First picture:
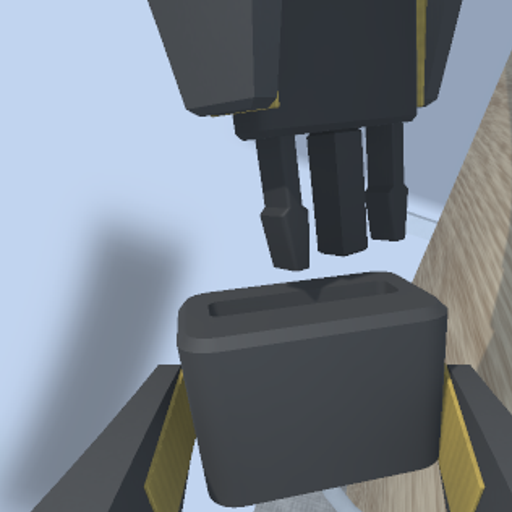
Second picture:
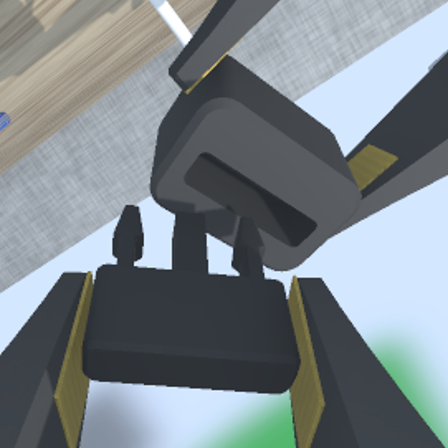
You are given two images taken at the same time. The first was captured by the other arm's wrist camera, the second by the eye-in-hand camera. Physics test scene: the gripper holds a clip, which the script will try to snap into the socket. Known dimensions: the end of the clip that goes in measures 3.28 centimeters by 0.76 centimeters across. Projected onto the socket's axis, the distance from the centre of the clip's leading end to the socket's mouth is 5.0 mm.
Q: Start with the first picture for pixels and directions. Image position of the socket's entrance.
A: (303, 297)

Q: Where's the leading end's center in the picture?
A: (342, 252)

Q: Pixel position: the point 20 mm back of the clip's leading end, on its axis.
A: (334, 140)

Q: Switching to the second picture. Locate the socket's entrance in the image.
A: (252, 203)

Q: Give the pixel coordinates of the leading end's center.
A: (188, 225)

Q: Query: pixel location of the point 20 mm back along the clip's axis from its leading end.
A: (189, 283)

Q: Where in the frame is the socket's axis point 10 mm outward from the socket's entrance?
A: (255, 227)

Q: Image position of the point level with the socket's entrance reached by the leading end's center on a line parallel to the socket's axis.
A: (188, 213)

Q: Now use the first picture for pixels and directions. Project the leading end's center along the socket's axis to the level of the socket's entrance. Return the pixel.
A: (343, 276)

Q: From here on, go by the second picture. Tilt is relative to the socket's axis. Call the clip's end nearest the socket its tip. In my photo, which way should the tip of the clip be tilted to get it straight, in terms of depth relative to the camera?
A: Away from the camera

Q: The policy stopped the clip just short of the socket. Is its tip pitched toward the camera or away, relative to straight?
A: Its tip is pitched toward the camera.

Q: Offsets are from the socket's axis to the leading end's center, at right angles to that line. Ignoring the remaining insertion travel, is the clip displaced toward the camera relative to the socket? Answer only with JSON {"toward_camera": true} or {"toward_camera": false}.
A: {"toward_camera": false}

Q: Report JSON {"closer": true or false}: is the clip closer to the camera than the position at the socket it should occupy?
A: {"closer": false}

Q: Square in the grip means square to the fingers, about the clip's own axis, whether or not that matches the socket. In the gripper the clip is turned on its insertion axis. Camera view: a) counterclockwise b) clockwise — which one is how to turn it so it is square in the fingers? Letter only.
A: a

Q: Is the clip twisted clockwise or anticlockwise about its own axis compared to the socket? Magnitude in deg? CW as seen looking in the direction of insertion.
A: 26° anticlockwise

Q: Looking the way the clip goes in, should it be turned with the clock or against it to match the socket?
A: With it

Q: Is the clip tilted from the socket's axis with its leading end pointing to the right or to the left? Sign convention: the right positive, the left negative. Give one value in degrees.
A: -2

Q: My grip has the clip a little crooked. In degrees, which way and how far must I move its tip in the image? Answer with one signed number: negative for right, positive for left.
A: -2°

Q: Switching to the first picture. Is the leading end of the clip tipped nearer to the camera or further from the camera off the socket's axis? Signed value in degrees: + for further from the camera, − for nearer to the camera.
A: 0
